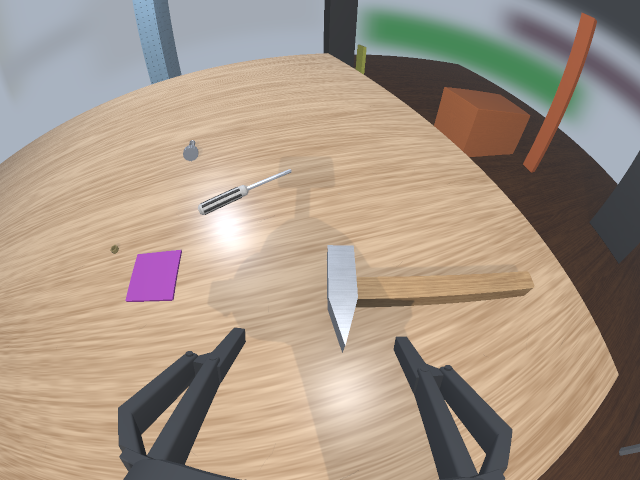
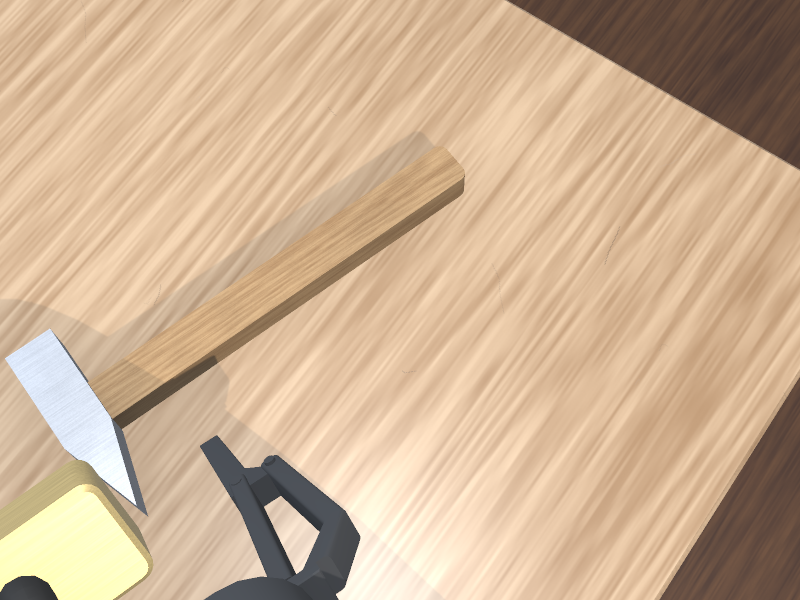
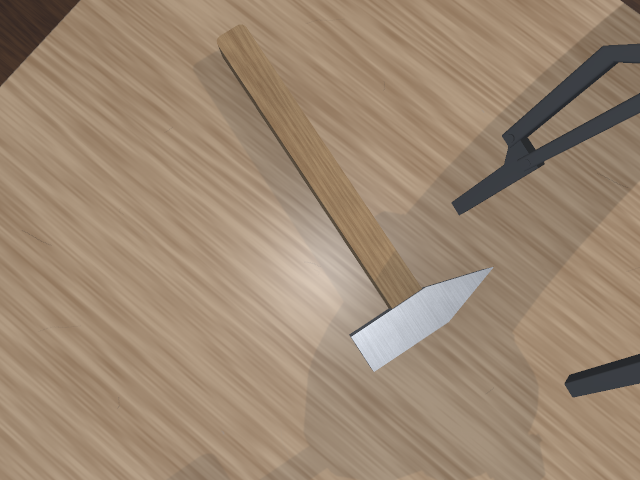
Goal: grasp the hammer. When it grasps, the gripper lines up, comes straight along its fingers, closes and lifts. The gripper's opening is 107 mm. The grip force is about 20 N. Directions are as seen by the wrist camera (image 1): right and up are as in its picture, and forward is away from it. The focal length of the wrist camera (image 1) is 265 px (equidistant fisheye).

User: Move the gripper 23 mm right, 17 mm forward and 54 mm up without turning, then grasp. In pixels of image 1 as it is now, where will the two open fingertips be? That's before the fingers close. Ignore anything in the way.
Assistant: (278, 259) and (419, 266)

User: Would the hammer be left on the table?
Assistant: Yes

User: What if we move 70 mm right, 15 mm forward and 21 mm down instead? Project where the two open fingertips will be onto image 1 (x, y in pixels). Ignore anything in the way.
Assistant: (341, 356) and (464, 351)

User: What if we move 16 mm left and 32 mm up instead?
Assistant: (221, 291) and (374, 301)

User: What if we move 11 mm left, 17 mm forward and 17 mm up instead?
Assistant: (237, 307) and (376, 315)

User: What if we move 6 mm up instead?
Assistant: (244, 327) and (395, 335)

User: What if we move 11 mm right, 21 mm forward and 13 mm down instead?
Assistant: (266, 341) and (399, 347)

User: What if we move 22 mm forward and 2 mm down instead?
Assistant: (252, 329) and (387, 336)
